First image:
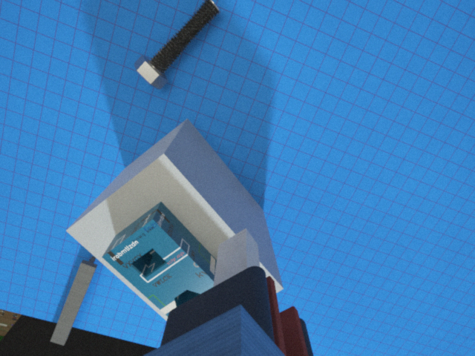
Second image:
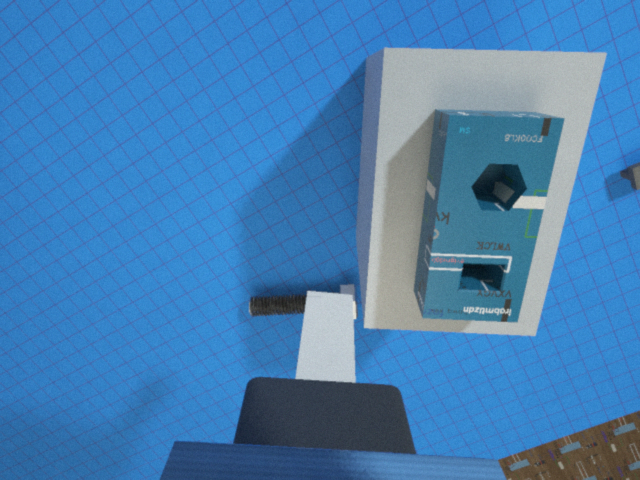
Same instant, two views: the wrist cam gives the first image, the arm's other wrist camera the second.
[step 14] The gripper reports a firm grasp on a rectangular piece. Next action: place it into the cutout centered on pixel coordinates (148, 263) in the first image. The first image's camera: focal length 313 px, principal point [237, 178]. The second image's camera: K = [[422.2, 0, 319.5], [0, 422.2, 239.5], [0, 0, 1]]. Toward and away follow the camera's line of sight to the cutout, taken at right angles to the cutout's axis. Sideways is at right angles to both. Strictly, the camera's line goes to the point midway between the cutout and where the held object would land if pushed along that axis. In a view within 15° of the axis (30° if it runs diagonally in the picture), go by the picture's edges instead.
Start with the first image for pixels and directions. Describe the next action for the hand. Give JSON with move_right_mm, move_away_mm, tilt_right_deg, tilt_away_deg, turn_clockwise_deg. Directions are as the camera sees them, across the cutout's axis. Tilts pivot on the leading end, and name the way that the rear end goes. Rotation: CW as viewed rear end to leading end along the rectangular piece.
{"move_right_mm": -30.6, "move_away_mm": 30.9, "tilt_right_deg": 4, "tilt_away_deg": 3, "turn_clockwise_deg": -3}
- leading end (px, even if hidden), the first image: [238, 243]
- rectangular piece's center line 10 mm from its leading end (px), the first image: [238, 260]
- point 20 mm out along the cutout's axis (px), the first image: [135, 297]
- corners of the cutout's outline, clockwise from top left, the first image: [131, 264], [152, 249], [165, 262], [144, 277]
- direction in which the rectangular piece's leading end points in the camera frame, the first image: [0.01, -0.28, 0.96]
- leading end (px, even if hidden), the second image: [328, 303]
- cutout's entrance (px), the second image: [482, 278]
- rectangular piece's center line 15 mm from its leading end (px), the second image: [326, 346]
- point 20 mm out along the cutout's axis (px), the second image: [507, 315]
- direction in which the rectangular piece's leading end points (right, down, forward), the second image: [0.05, -0.45, 0.89]
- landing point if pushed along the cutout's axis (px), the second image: [331, 261]
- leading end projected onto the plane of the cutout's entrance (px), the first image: [235, 211]
